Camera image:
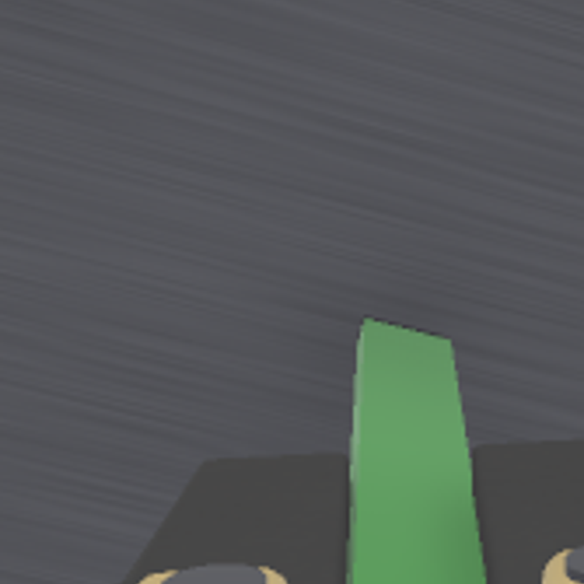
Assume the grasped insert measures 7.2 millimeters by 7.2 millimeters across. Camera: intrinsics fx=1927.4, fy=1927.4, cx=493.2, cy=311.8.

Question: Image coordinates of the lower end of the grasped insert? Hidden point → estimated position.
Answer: [396, 371]
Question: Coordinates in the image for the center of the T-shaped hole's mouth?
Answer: [396, 369]
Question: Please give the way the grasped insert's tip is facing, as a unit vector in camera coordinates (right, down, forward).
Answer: [-0.06, -0.20, 0.98]
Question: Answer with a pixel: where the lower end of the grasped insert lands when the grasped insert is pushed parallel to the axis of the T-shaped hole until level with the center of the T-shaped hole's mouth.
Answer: [396, 370]
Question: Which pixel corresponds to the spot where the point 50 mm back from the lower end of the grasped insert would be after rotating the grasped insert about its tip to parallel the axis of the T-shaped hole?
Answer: [458, 530]
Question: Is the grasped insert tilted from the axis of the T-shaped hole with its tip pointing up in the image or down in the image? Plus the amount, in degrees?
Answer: up, 3°
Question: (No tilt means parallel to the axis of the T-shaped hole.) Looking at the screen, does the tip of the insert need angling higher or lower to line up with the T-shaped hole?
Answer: Lower
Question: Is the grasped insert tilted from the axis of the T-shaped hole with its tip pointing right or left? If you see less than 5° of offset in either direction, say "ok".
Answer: ok
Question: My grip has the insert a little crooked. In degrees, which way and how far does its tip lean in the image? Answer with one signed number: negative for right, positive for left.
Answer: -4°
